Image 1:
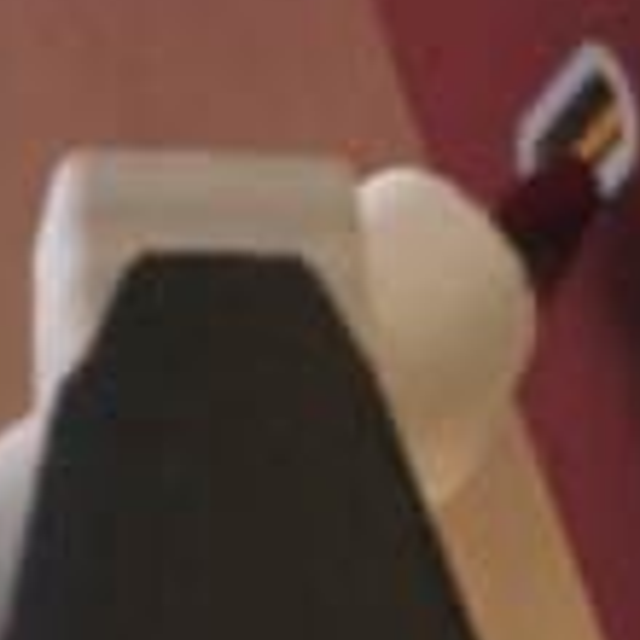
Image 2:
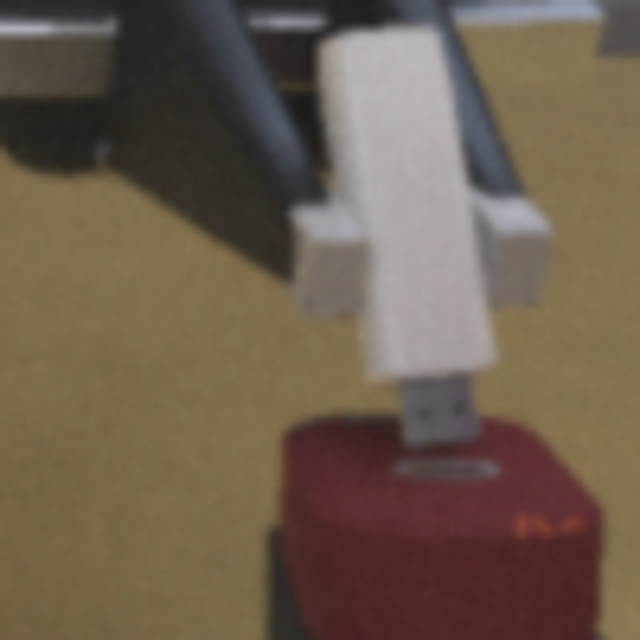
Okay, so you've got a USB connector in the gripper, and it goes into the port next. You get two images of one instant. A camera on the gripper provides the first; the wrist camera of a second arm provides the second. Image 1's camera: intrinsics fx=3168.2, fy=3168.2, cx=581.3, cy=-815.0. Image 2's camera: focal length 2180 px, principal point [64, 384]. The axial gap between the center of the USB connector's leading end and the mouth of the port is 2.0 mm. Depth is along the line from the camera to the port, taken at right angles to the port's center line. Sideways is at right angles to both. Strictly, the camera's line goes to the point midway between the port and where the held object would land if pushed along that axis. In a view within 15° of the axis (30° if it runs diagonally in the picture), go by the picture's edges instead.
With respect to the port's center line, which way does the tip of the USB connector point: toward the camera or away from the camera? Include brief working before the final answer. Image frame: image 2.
If it were straight, the USB connector would be seen about 76° from end-on
It's seen about 94° from end-on
Its rear end leans 94 - 76 = 18° away from the camera, so its tip points toward the camera
Final answer: toward
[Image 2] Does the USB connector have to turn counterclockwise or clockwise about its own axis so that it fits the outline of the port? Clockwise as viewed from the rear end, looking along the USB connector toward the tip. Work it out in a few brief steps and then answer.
Across its tip, its midline runs from [406, 448] to [479, 439]
Matched to the port, that would run from [404, 449] to [481, 438]
So it's rolled about 13° counterclockwise
Final answer: clockwise
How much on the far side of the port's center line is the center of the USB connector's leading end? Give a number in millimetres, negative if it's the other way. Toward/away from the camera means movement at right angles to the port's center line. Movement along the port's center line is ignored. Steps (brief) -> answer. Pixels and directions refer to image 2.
Image 2: tip at [443, 444], port at [446, 469]
Image 1: tip at [557, 226], port at [577, 142]
Let g be the gap along the axis, d the offset away from image 2's camera, and s the offset to the right in image 2
s ≈ -0.4 mm
In image 2 it looks 2.7 mm out along the axis: 0.97 g + 0.25 d = 2.7
In image 1 it looks 2.7 mm across the axis (down is positive): 0.99 d + 0.13 s = 2.7
Solving: g = 2.1 mm, d = 2.8 mm
Final answer: 2.8
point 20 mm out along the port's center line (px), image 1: [77, 272]
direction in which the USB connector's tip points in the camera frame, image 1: [0.64, -0.25, 0.73]
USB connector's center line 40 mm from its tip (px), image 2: [383, 76]
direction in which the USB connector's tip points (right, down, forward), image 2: [0.14, 0.98, -0.13]
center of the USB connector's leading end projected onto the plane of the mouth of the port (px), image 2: [442, 462]
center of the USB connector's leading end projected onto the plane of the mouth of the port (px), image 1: [604, 213]
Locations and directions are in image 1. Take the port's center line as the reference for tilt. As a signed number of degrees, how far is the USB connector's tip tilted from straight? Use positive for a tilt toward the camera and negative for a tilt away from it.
-14°
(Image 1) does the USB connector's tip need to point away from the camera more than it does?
no
